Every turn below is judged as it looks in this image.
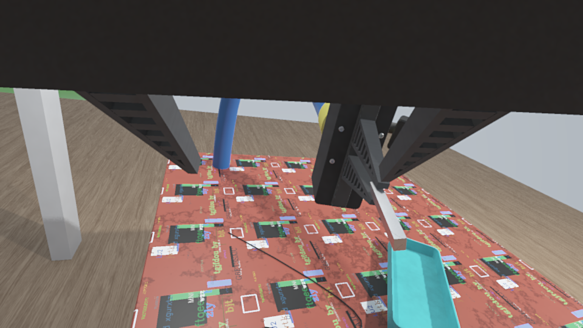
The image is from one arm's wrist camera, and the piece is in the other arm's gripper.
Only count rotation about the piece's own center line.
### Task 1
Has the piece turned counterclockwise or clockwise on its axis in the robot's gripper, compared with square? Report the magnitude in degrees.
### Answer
counterclockwise, 18 degrees
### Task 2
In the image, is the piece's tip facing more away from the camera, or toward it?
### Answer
toward
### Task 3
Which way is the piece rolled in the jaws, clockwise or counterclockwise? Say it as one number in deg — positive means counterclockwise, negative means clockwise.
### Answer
18
